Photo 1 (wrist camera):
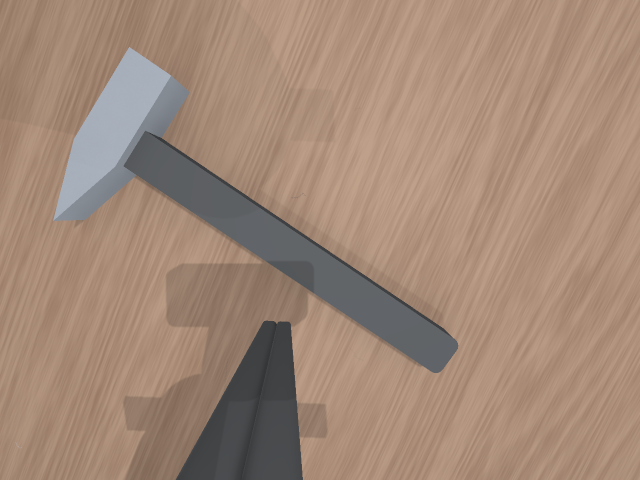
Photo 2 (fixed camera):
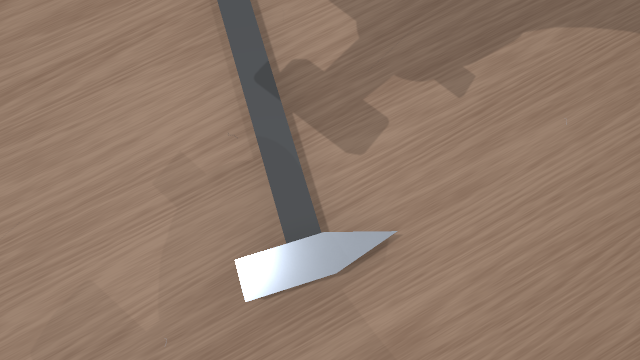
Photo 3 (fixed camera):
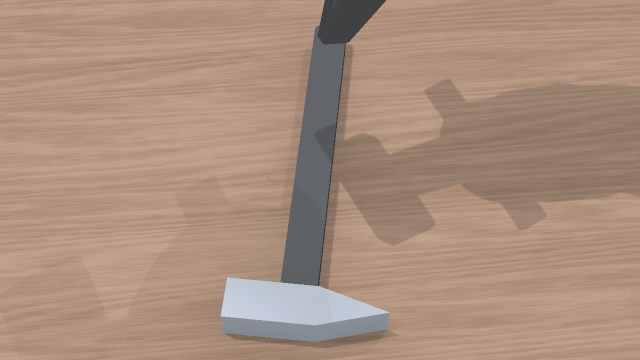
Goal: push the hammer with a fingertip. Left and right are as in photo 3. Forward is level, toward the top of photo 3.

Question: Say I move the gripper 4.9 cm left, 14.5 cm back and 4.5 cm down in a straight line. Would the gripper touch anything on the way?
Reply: No
